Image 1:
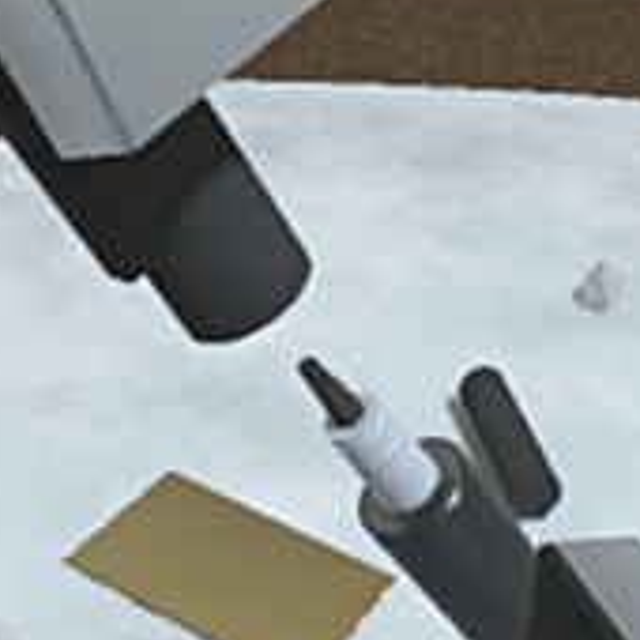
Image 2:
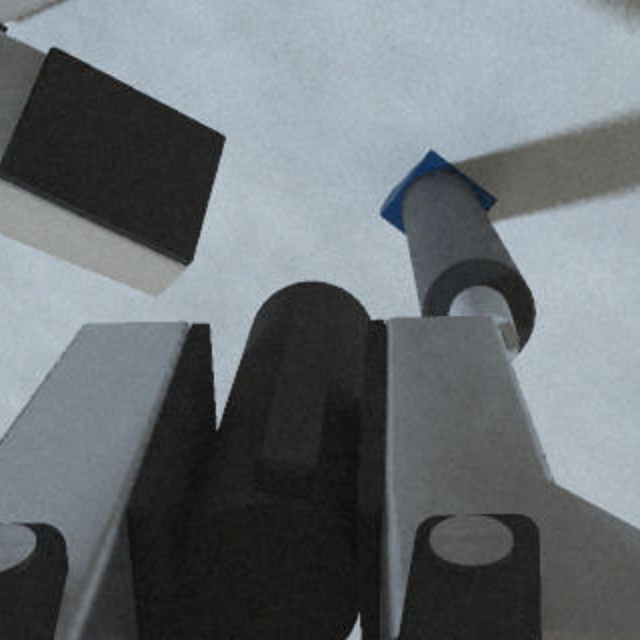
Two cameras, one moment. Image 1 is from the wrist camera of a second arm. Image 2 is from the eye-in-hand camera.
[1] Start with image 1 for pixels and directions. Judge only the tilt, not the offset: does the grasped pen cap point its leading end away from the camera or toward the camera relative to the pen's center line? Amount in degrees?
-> 1.0° toward
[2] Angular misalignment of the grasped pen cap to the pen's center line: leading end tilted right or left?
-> Left
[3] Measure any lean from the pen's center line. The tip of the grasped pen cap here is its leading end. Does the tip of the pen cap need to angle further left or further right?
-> Further right
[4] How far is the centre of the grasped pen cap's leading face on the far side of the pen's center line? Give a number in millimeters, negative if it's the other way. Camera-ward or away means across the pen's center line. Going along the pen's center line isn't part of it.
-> -23.9
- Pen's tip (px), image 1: [306, 364]
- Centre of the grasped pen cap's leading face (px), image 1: [249, 296]
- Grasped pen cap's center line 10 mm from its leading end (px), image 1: [189, 209]
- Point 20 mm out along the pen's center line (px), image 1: [204, 247]
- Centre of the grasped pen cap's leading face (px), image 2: [313, 339]
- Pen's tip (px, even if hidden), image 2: [498, 365]
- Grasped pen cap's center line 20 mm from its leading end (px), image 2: [297, 424]
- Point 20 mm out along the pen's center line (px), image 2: [518, 418]
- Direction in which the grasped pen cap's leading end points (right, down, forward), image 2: [0.00, -0.19, 0.98]
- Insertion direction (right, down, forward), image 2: [-0.03, -0.09, 1.00]
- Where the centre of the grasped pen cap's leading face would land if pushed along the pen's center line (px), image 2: [321, 283]
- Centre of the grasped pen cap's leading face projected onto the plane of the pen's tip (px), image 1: [394, 465]
